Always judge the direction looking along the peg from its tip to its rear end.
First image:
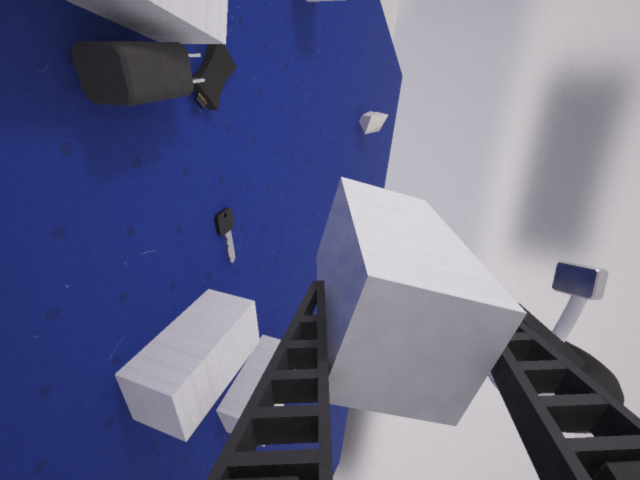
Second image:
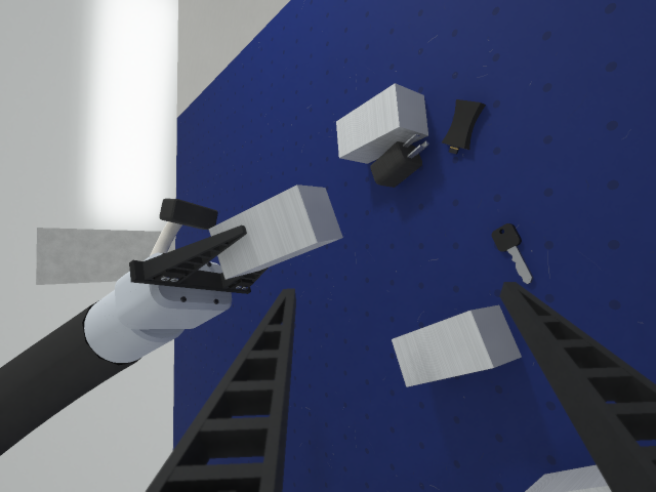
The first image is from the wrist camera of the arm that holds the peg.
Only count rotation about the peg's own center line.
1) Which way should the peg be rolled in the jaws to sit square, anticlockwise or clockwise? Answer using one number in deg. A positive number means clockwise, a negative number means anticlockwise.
17.1
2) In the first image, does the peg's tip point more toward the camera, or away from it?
Away
